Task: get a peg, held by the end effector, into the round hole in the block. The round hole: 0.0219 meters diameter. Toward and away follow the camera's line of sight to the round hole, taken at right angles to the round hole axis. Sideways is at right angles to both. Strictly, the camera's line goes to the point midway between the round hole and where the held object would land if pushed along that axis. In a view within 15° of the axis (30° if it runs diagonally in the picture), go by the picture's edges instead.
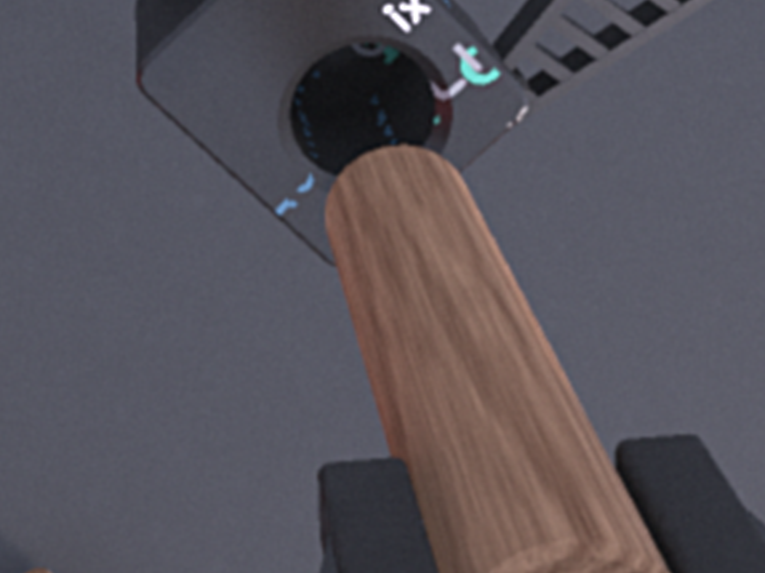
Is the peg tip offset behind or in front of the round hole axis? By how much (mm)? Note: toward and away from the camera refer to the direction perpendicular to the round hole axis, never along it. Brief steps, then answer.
Tip at (395, 209), round hole at (365, 118)
Gap along the axis ≈ 20.9 mm
Pushed straight in, it lands at (366, 135)
Its miss has a component of 15.6 px away from the viewer
Scale that way ≈ 6.24 px/mm
Offset = 15.6 / 6.24 = 2.5 mm
Answer: behind, 2.5 mm
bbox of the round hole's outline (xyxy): [291, 49, 439, 186]
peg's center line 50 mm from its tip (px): (511, 498)
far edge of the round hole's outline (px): (390, 180)
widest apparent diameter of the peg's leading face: 132 px
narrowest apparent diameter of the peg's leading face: 118 px
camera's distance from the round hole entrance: 18.6 cm
